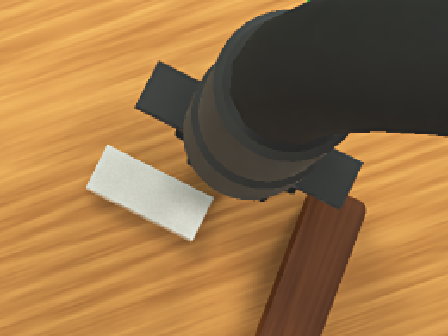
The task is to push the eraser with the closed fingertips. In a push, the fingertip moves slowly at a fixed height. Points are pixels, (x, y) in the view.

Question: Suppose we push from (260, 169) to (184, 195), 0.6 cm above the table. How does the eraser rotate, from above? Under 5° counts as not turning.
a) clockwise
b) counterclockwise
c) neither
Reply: a
